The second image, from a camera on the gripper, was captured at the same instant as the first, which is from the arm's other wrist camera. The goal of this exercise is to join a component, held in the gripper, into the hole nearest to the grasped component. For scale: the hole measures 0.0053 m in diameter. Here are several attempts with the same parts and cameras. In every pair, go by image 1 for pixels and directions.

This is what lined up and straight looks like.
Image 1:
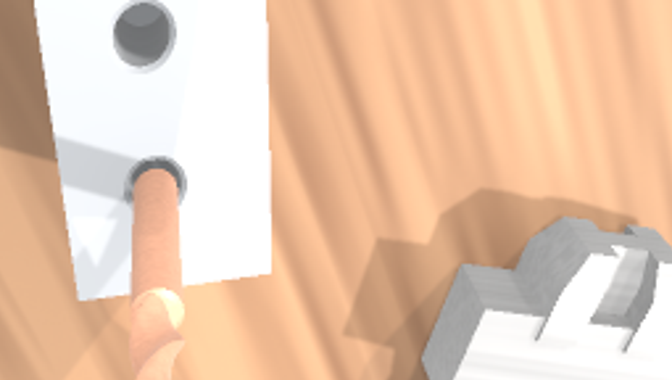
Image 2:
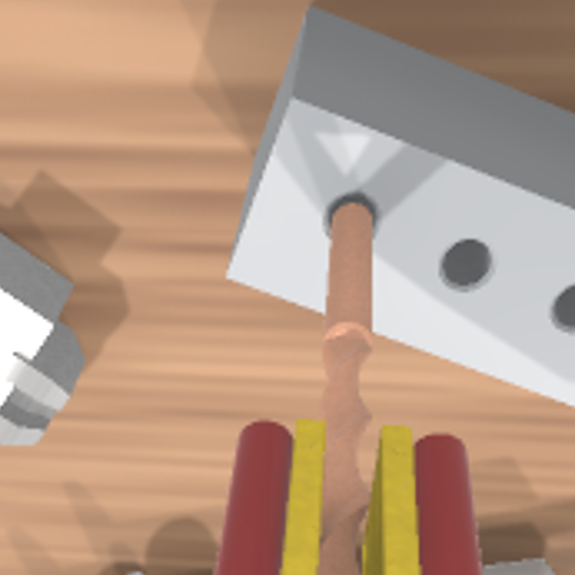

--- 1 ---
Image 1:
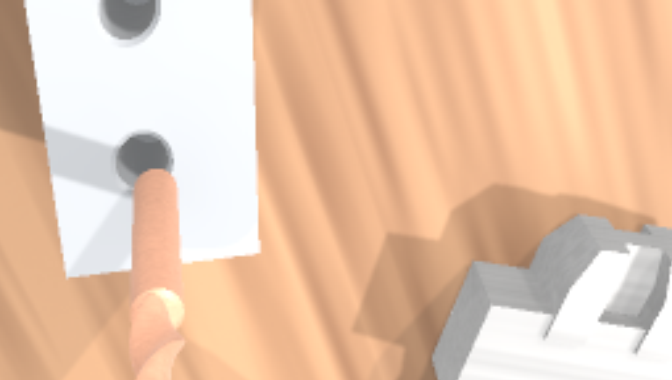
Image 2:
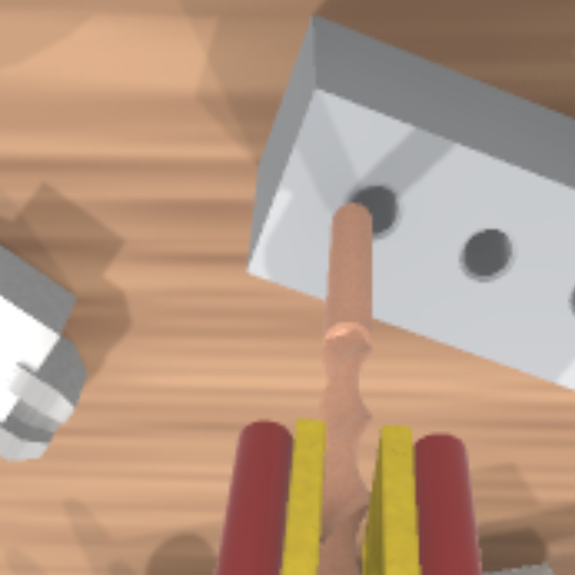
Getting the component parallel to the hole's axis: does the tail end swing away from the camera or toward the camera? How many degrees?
toward, 1 degree
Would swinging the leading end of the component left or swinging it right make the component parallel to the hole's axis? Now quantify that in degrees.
right, 4 degrees
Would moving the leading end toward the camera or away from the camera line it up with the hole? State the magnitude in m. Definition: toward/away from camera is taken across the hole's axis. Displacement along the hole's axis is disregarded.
toward, 0.0017 m
